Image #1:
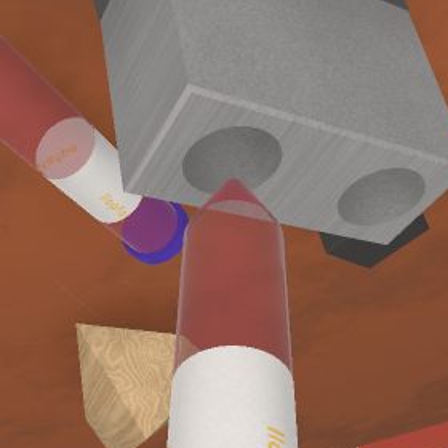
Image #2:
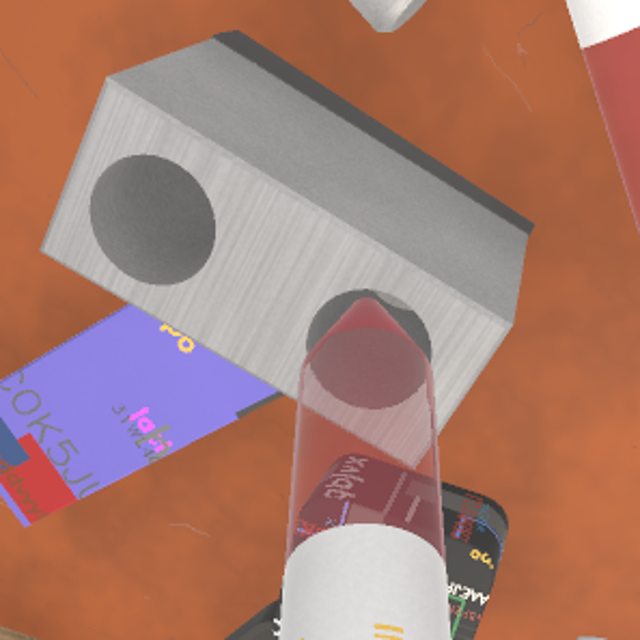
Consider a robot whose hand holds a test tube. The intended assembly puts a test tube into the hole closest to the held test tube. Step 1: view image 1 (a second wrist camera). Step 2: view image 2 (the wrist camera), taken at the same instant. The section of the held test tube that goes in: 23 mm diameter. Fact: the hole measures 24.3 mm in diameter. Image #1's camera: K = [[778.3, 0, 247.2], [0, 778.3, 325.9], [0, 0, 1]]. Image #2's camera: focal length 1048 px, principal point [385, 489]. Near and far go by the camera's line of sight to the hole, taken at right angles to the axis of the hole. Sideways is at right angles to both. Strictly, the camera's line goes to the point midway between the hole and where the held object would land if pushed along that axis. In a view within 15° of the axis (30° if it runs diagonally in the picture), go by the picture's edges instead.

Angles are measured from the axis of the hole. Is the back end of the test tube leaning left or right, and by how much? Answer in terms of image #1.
Left, 7°
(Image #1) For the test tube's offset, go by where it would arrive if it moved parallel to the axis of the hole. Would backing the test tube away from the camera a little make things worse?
Yes
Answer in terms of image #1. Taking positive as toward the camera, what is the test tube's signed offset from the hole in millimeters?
-8 mm
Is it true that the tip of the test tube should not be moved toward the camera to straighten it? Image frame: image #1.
No
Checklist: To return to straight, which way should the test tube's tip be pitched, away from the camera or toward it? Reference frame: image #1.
The tip should be pitched 17° toward the camera.
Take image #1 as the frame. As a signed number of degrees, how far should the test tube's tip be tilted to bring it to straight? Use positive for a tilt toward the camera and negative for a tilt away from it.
+17°
